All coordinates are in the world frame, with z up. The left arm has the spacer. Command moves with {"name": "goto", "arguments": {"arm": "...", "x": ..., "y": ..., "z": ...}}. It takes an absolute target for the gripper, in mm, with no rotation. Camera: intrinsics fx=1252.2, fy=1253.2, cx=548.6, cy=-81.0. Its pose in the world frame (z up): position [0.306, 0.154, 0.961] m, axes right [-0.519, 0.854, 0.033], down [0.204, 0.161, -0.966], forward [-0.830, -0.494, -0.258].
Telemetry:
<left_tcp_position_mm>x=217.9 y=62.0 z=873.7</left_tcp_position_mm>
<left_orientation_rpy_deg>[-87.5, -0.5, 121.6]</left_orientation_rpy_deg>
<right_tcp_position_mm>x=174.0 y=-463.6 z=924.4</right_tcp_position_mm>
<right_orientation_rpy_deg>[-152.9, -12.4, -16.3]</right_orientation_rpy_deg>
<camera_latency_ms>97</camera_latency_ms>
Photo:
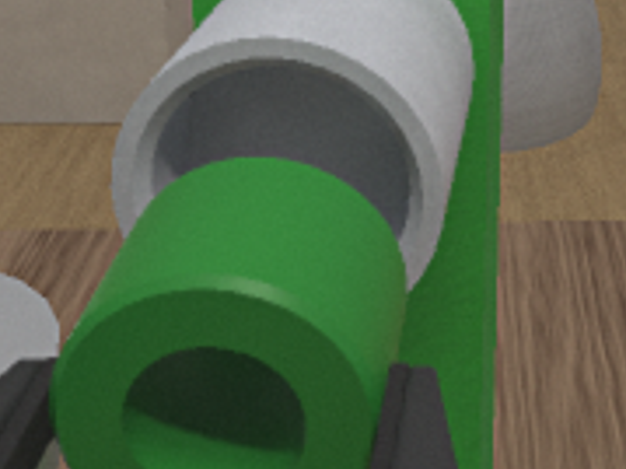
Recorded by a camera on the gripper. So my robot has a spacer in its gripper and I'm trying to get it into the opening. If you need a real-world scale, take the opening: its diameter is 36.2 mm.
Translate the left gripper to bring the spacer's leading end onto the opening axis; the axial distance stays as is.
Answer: {"name": "goto", "arguments": {"arm": "left", "x": 218.9, "y": 60.3, "z": 878.5}}
